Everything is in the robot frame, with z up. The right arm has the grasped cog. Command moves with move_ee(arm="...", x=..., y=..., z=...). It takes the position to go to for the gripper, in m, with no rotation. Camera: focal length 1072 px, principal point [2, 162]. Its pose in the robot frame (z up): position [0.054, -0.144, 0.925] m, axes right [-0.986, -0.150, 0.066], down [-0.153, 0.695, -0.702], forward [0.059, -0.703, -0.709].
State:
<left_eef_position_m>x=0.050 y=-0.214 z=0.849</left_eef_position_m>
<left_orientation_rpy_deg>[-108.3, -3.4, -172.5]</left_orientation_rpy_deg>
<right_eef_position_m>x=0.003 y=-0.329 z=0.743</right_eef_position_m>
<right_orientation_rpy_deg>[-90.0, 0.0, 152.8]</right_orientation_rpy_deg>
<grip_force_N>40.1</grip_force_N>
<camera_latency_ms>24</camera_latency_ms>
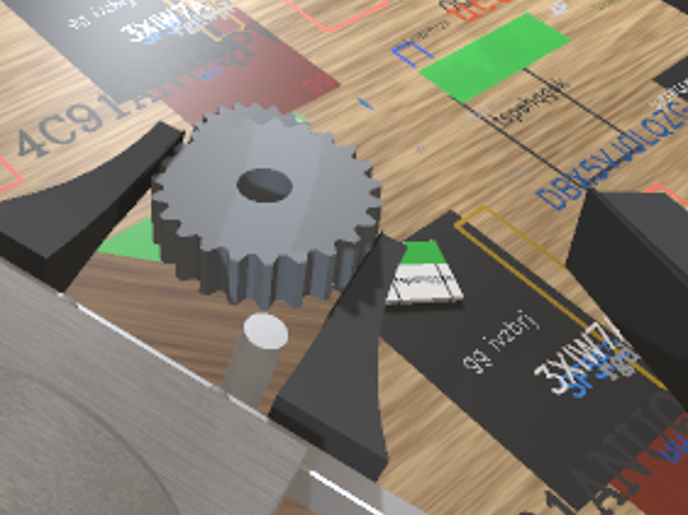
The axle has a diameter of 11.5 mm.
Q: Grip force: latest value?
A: 40.1 N
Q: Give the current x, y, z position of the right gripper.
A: x=0.003 y=-0.329 z=0.743
